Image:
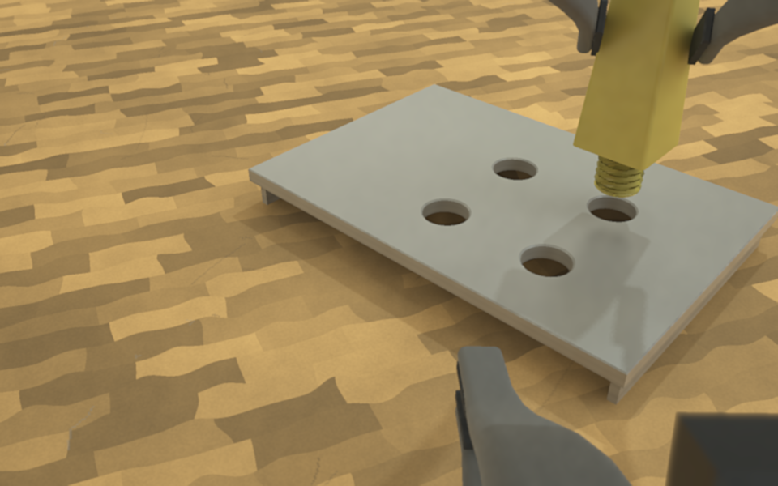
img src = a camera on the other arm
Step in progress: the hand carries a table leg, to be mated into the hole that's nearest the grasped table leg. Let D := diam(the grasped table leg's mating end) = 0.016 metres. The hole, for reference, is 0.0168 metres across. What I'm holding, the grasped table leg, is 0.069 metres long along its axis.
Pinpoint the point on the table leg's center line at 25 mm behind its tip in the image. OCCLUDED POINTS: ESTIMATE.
[630, 119]
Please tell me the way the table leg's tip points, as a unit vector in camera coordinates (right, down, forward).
[0.00, 0.81, 0.58]
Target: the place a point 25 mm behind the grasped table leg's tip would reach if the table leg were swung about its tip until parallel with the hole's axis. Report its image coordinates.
[630, 119]
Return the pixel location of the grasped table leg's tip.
[616, 186]
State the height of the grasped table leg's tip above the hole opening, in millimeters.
11.3
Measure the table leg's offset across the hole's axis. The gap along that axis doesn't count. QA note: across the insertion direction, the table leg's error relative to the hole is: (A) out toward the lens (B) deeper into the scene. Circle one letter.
A
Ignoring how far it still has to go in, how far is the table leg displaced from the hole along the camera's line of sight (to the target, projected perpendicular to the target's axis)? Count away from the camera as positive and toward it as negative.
-4.0 mm
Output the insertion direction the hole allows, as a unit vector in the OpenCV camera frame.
[0.00, 0.81, 0.58]
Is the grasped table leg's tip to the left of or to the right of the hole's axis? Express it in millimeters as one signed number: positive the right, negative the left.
-0.1
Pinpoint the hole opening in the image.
[612, 208]
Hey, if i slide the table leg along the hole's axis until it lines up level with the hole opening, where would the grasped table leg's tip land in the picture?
[611, 214]
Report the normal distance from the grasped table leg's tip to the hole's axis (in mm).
4.0
